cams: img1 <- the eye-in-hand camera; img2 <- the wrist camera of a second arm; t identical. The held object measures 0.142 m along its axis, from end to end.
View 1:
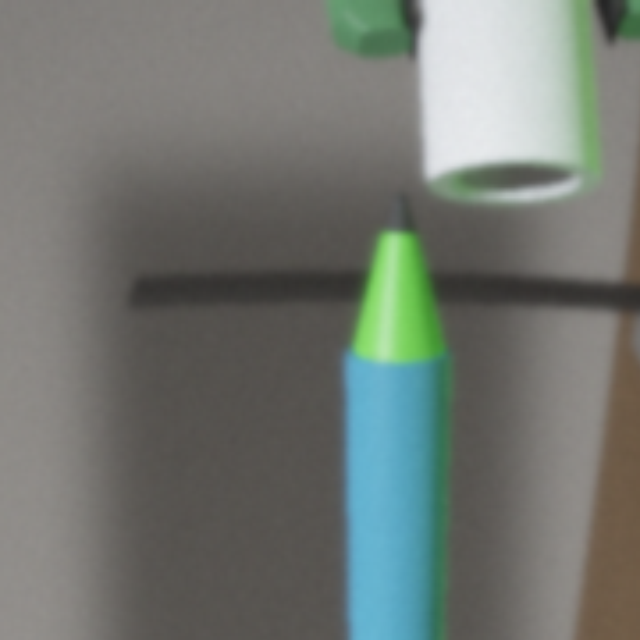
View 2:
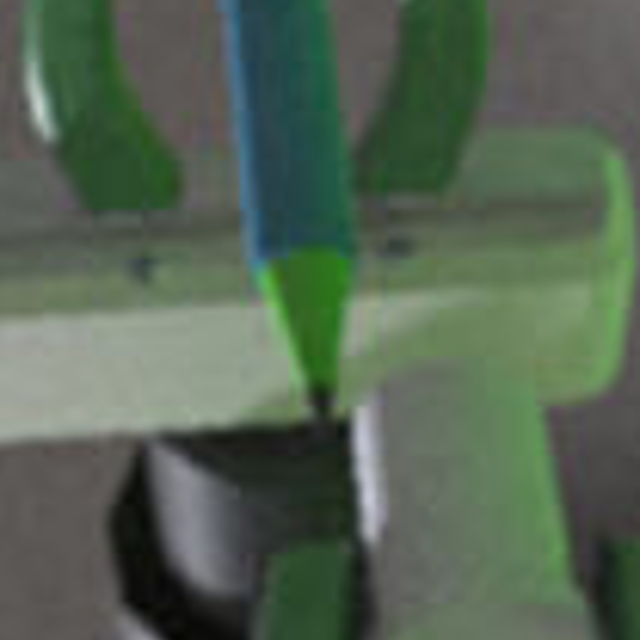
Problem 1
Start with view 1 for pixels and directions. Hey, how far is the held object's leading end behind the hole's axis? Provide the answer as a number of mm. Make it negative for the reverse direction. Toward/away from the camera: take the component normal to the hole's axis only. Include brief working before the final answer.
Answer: View 1: leading end at (400, 192), hole at (514, 182)
View 2: leading end at (325, 431), hole at (447, 421)
Let g be the gap along the axis, d the offset away from view 1's camera, and s the offset to the right in view 1
s ≈ -9.3 mm
In view 1 it looks 0.4 mm out along the axis: 0.96 g + 0.28 d + 0.01 s = 0.4
In view 2 it looks 0.6 mm out along the axis: 0.73 g + 0.68 d - 0.13 s = 0.6
Solving: g = 1.1 mm, d = -2.1 mm
Answer: -2.1

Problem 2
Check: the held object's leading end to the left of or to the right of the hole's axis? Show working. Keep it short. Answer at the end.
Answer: Leading end at (400, 192), hole at (514, 182)
Gap along the axis ≈ 1.2 mm
Pushed straight in, it lands at (400, 179)
Its miss has a component of 114.1 px to the left
Scale that way ≈ 12.23 px/mm
Offset = 114.1 / 12.23 = 9.3 mm
Answer: left

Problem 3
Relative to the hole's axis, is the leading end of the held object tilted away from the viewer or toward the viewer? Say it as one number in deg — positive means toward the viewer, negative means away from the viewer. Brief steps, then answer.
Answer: If it were straight, the held object would be seen about 74° from end-on
It's seen about 97° from end-on
Its tail end leans 97 - 74 = 23° away from the viewer, so its leading end points toward the viewer
Answer: 23

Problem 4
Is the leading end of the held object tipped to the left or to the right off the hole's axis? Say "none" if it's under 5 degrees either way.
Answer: none
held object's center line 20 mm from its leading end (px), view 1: (399, 415)
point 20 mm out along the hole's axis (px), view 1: (524, 409)
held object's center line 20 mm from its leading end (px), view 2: (299, 204)
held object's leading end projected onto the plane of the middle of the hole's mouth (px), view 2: (326, 443)

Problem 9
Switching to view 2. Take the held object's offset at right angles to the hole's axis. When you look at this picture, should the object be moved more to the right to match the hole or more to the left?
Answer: right

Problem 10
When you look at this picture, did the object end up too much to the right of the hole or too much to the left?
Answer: left

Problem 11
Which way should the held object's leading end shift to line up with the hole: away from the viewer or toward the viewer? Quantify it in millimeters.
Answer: 0.7 mm toward

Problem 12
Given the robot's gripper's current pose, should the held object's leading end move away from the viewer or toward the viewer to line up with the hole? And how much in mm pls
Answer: 0.7 mm toward
